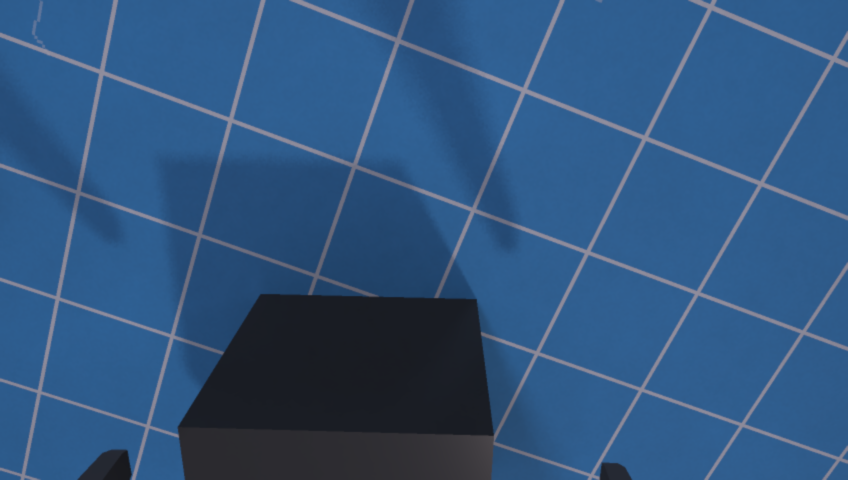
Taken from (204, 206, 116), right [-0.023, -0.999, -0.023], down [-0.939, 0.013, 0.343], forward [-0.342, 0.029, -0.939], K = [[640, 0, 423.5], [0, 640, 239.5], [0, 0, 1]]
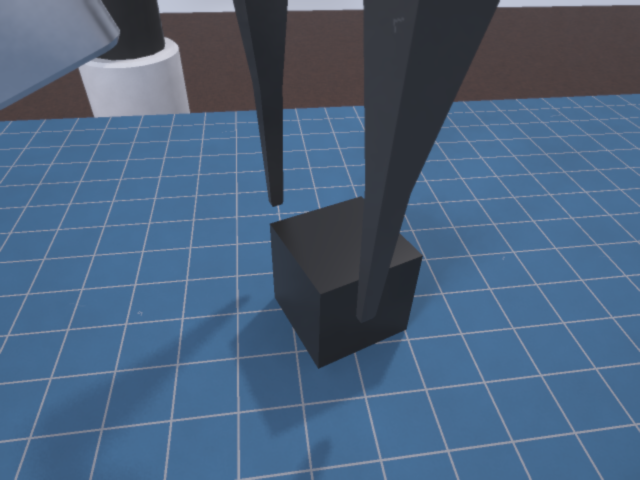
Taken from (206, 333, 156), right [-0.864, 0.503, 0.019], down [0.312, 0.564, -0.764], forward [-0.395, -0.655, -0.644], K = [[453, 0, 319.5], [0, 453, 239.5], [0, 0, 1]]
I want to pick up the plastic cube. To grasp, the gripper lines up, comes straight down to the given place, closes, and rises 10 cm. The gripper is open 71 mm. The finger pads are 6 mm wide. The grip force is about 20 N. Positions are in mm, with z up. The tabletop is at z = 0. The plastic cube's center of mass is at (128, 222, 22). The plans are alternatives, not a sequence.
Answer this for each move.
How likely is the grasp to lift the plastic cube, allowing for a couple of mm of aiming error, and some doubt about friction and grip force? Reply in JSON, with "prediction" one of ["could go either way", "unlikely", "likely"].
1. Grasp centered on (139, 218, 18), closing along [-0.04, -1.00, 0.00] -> {"prediction": "likely"}
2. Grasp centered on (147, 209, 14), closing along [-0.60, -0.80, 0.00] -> {"prediction": "unlikely"}
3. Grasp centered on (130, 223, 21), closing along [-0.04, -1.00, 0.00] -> {"prediction": "likely"}
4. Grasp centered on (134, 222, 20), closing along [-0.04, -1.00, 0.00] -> {"prediction": "likely"}
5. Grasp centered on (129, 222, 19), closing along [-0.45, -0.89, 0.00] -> {"prediction": "likely"}
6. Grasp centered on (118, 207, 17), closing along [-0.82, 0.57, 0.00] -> {"prediction": "unlikely"}
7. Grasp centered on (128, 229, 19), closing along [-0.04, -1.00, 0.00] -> {"prediction": "likely"}
